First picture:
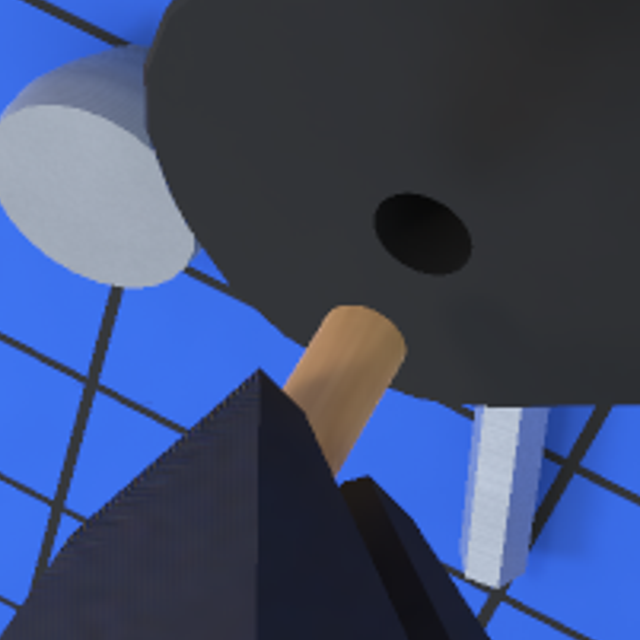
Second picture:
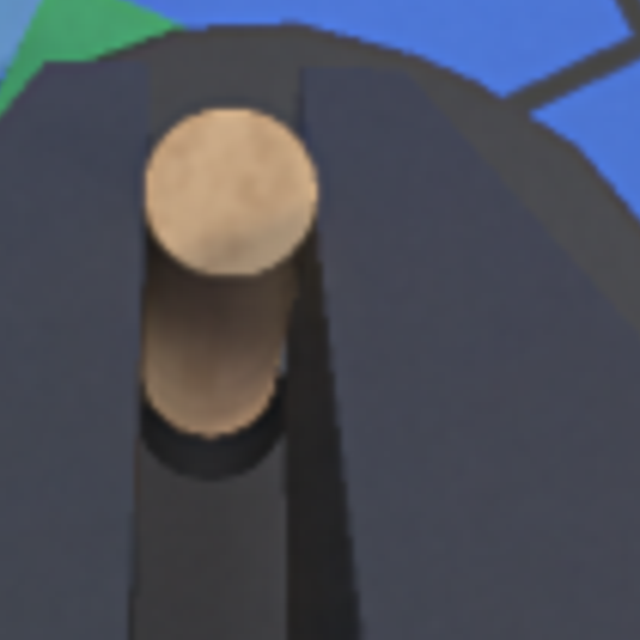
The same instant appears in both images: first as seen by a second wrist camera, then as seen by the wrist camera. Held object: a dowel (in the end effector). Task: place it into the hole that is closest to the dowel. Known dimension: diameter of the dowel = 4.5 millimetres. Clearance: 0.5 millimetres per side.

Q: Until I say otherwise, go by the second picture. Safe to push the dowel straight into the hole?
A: Yes. It's lined up and straight, so slide it straight in.
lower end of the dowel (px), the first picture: [364, 338]
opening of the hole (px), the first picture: [422, 234]
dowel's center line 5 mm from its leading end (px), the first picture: [325, 405]
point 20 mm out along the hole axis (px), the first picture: [263, 503]
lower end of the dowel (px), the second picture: [209, 368]
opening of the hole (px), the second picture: [210, 404]
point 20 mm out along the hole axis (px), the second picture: [222, 306]
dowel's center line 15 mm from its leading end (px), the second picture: [218, 290]
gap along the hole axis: 8.0 mm
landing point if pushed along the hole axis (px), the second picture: [205, 404]
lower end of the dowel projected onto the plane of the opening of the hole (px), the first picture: [424, 236]
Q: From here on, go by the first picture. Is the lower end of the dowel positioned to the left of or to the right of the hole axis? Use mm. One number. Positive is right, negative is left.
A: +0.2
